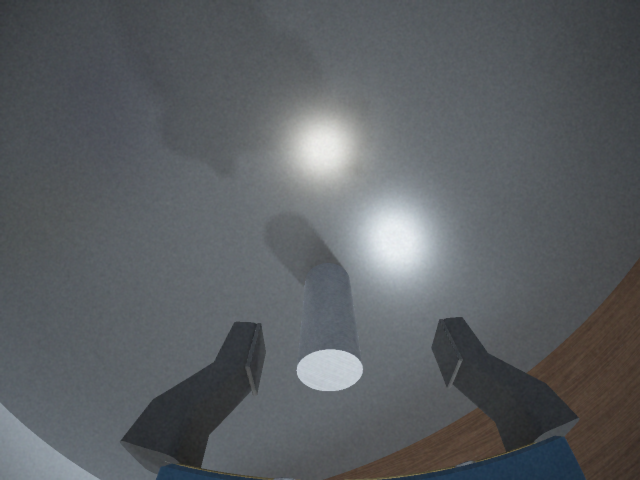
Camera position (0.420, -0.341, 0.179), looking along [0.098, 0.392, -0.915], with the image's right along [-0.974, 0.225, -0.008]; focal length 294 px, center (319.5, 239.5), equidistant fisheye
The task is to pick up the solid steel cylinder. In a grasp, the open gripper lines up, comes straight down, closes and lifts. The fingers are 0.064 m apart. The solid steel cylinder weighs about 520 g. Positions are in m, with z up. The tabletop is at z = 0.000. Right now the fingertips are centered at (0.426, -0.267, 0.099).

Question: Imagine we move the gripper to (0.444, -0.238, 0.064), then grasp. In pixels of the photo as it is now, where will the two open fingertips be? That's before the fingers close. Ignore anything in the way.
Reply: (261, 335) and (382, 334)

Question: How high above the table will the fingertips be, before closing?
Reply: 0.064 m

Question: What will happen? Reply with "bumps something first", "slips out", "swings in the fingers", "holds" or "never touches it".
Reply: holds
